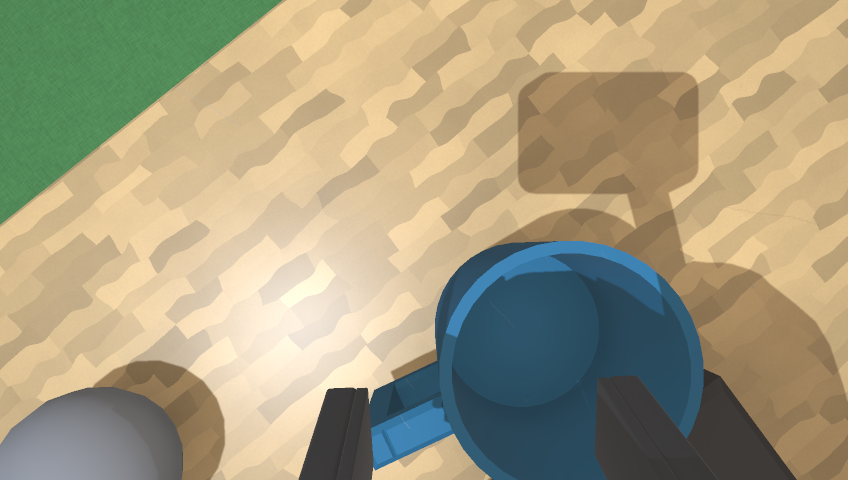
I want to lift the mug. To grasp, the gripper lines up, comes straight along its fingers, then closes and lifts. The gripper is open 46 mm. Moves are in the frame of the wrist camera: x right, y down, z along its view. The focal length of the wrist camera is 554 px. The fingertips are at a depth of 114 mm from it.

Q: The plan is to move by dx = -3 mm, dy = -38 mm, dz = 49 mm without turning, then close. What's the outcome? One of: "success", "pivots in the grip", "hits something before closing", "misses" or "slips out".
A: hits something before closing

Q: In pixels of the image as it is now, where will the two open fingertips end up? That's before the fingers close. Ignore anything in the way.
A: (378, 240) and (535, 233)

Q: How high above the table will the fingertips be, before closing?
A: 76 mm
